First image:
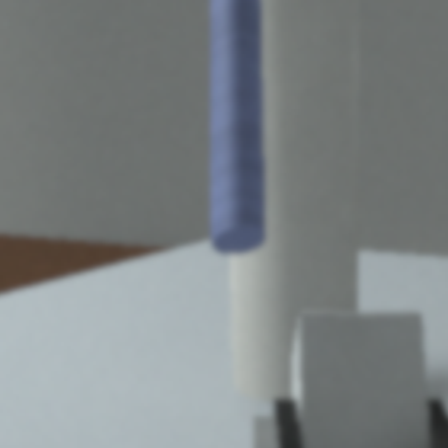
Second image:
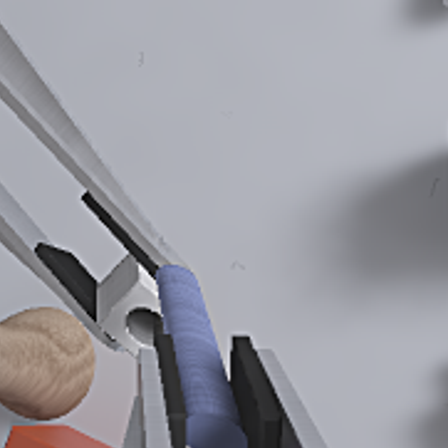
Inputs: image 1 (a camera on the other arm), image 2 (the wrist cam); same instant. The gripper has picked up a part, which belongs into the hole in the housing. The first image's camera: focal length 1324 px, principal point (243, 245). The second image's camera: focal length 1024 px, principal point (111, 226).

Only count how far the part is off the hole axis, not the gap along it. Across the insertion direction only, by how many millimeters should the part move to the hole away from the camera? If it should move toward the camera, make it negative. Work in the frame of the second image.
+11.2 mm
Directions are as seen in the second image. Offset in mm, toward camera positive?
11.2 mm
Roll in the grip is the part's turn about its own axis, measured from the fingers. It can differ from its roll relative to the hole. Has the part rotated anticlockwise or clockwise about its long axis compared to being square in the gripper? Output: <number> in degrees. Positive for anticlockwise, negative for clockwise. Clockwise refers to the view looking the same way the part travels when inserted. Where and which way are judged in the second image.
-24
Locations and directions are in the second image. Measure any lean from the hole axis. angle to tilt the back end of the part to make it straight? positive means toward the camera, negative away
-2°
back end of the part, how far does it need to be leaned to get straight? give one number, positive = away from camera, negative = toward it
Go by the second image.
+2°
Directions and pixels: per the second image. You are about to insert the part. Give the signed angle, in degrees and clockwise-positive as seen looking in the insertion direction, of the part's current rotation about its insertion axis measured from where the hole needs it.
-17°
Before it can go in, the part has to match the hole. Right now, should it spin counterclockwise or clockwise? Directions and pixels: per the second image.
clockwise
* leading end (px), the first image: (238, 241)
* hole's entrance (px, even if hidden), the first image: (354, 336)
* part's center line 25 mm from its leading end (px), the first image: (236, 36)
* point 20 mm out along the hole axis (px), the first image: (348, 169)
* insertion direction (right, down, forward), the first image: [0.00, 0.92, -0.40]
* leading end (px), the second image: (176, 280)
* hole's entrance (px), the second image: (147, 328)
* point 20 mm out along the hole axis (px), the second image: (153, 367)
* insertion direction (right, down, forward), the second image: [-0.02, -0.25, 0.97]
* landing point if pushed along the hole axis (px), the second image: (173, 266)
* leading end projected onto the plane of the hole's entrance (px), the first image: (238, 320)
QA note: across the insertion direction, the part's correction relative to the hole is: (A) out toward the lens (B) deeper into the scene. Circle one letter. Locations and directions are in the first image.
B
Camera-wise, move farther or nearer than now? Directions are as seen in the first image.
Farther
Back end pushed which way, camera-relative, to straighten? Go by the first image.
Away from the camera.
